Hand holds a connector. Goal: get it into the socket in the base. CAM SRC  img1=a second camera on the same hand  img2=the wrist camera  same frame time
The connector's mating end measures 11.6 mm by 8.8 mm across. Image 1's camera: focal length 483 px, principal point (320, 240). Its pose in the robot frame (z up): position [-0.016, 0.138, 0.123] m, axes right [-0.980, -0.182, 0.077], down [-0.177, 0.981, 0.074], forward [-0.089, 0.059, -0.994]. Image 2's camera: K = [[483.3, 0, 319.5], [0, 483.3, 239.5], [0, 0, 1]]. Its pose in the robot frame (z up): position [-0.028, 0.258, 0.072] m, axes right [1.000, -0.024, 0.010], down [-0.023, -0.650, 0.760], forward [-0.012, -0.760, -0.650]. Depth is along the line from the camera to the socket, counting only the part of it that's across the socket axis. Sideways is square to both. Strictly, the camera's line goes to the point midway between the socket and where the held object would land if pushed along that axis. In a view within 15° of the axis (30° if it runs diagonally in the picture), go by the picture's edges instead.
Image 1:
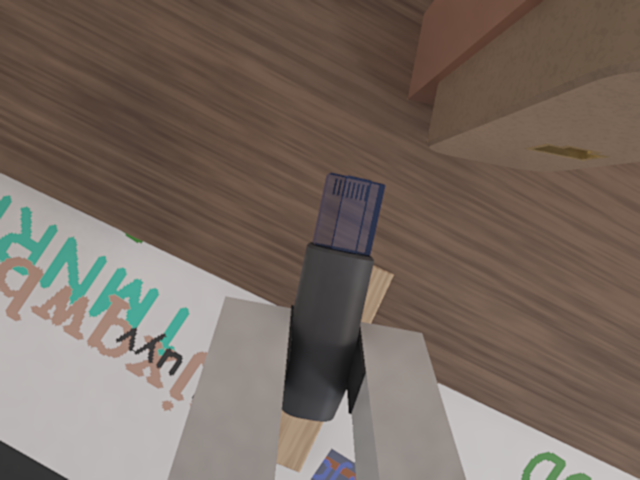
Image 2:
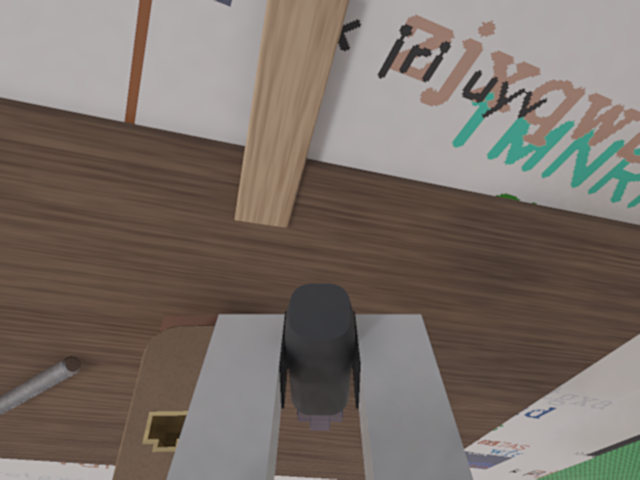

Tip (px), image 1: (355, 178)
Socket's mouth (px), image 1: (565, 152)
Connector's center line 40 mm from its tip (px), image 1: (315, 364)
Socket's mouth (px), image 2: (170, 427)
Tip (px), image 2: (319, 410)
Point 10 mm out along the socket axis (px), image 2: (160, 414)
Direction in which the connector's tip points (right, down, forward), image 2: [0.00, 0.65, 0.76]
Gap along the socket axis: 14.2 mm
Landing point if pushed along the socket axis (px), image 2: (321, 428)
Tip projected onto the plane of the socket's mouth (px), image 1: (368, 110)

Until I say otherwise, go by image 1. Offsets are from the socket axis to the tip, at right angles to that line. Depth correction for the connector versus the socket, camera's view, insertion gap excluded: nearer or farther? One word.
farther

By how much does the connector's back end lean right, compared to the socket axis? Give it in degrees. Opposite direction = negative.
-1

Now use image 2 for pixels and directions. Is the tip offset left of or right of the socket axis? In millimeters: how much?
Right, 39.1 mm

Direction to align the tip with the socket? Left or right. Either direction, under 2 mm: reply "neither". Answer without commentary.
Left
